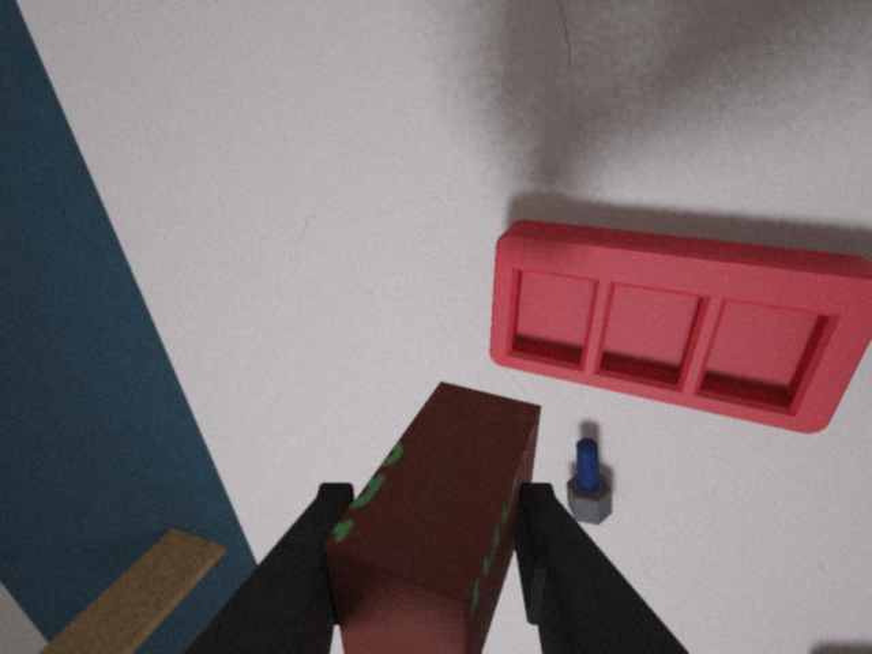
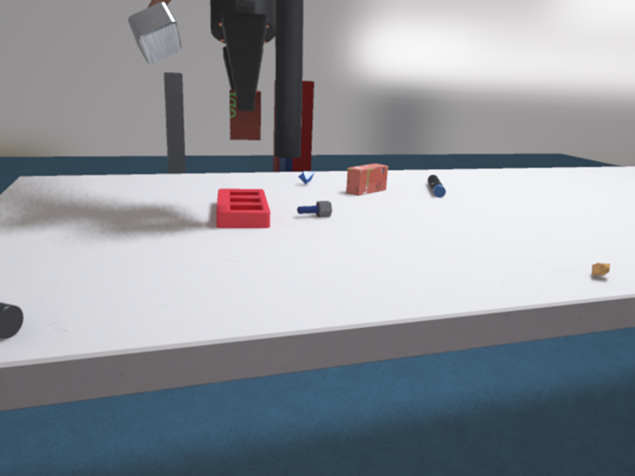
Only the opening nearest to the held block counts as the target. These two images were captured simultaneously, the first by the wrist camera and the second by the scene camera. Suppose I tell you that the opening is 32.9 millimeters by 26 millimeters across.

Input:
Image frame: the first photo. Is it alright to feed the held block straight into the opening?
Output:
Yes. It's lined up and straight, so guide it straight in.
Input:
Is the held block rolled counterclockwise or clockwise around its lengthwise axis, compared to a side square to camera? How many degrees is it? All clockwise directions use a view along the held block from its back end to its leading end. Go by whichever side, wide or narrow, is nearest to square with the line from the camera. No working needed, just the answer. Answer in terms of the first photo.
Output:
Counterclockwise, 16 degrees
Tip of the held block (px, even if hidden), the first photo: (486, 443)
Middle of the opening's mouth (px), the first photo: (548, 320)
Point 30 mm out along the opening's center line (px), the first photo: (529, 362)
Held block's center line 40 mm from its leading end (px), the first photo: (413, 595)
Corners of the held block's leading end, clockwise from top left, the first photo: (443, 382), (539, 405), (527, 501), (442, 474)
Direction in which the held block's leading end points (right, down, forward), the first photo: [0.39, -0.44, 0.81]
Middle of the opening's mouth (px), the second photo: (245, 206)
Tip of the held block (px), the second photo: (245, 138)
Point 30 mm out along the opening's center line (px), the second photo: (246, 178)
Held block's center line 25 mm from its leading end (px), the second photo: (245, 113)
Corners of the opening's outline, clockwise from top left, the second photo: (229, 203), (261, 203), (262, 209), (230, 209)
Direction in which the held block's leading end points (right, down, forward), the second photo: [-0.04, 0.95, 0.30]
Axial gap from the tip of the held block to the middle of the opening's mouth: 70.1 mm
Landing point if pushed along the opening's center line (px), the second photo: (245, 206)
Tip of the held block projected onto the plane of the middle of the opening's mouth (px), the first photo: (547, 317)
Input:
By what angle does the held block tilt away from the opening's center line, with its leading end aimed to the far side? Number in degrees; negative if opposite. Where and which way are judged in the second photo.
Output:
0
